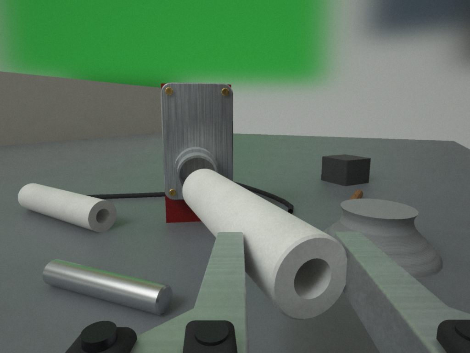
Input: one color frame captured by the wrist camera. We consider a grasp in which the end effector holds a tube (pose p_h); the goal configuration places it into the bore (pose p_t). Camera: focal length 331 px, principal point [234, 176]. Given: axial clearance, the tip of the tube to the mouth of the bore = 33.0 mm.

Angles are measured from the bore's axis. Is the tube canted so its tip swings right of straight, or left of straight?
Left
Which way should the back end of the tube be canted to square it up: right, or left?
It should be canted left.
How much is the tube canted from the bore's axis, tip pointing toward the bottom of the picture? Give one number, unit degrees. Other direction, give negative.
0
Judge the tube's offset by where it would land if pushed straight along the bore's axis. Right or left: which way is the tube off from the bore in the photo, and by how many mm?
Right, 1.5 mm
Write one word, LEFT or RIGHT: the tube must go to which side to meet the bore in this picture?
LEFT
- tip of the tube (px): [203, 190]
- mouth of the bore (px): [197, 175]
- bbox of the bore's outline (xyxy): [179, 157, 215, 193]
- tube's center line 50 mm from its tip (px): [241, 220]
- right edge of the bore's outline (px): [215, 175]
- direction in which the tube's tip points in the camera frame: [-0.35, -0.18, 0.92]
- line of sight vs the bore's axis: 11°
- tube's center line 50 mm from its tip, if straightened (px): [212, 222]
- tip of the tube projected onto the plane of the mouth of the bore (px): [200, 177]
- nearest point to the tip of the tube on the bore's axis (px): [200, 188]
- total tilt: 12°
